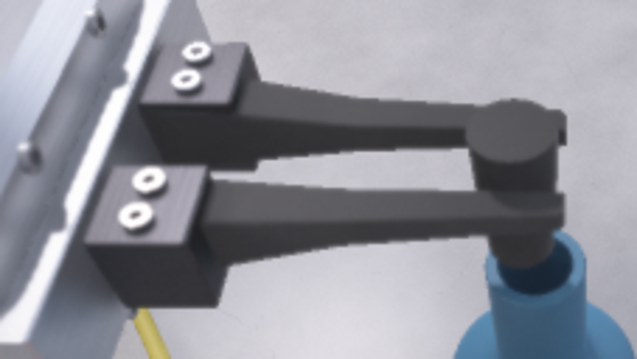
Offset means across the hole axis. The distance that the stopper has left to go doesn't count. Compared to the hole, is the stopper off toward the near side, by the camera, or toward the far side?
Toward the near side, 1.2 mm.
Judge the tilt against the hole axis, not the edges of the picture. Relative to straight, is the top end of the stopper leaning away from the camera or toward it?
It leans 3.5 degrees away from the camera.
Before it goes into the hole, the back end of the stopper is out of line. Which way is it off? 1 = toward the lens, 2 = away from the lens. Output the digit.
2
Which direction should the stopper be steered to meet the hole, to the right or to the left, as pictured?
It should be steered to the right.
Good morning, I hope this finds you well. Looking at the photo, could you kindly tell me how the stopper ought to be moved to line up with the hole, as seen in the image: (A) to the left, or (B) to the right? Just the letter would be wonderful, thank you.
B
